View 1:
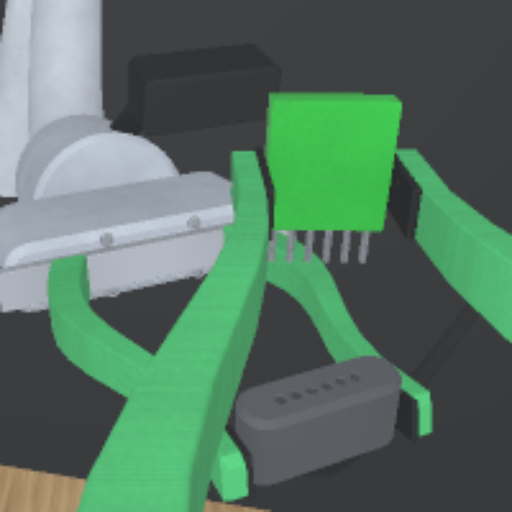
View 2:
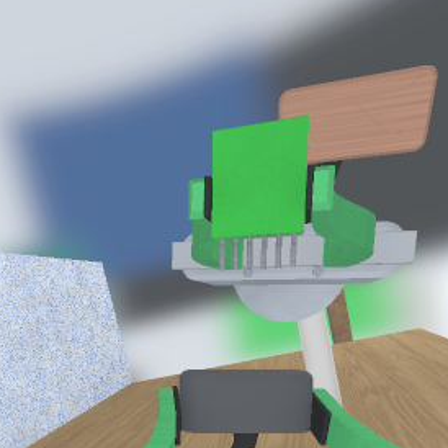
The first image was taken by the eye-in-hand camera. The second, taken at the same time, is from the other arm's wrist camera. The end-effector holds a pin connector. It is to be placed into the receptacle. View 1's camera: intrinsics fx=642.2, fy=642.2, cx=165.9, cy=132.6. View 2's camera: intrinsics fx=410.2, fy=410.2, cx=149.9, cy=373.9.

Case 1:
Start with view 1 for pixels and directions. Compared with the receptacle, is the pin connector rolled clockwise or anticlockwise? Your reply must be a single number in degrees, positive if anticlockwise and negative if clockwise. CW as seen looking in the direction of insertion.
-21
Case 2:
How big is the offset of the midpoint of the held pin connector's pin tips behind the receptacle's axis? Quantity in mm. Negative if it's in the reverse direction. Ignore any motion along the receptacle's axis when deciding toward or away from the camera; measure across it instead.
4.4
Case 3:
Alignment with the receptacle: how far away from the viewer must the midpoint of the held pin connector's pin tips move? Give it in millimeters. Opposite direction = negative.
-4.4
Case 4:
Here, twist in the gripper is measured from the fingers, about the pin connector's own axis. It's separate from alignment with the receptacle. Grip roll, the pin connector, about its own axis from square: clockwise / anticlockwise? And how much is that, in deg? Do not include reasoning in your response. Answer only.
0°
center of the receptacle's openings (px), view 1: (318, 387)
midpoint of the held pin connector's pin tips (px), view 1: (316, 260)
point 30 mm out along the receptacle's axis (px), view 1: (331, 262)
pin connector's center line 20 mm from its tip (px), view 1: (326, 166)
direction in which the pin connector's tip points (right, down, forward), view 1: [0.00, 0.92, 0.38]
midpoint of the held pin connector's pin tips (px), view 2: (256, 268)
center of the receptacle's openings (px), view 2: (248, 371)
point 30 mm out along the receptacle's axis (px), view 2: (252, 259)
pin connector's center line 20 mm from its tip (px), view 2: (258, 185)
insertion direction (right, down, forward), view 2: [0.00, 0.99, 0.17]
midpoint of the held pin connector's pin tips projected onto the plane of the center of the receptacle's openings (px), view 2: (251, 374)
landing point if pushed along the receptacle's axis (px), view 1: (306, 370)
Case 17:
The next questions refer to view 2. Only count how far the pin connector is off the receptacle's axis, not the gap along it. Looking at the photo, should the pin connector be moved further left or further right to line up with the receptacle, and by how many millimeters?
Further left, 1.0 mm
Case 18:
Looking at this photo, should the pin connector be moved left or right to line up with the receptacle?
It should be moved left.
